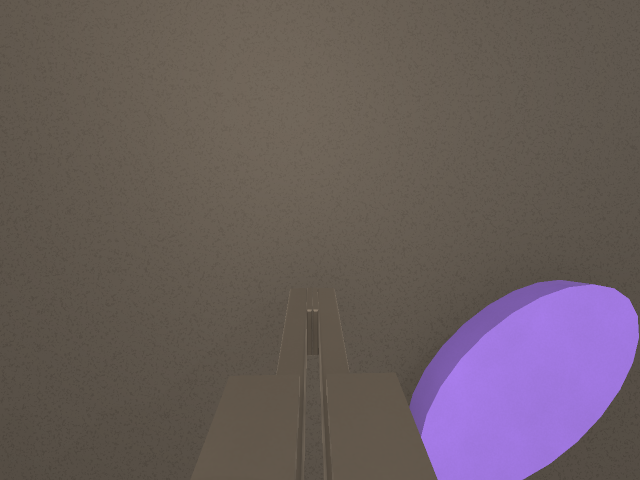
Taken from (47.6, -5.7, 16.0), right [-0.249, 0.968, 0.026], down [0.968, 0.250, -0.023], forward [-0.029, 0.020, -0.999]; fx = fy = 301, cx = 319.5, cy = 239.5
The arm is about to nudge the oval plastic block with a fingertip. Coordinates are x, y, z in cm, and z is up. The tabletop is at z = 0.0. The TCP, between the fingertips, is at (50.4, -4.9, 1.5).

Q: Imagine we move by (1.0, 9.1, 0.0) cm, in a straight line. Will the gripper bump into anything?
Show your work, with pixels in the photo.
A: Path of the gripper's tip: (312, 307) to (488, 373)
Height above the table: 1.5 cm to 1.5 cm
After 5.7 cm, a finger hits the oval plastic block at (448, 377).
Answer: Yes.

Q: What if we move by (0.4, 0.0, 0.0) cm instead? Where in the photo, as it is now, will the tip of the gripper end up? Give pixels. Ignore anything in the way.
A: (310, 315)
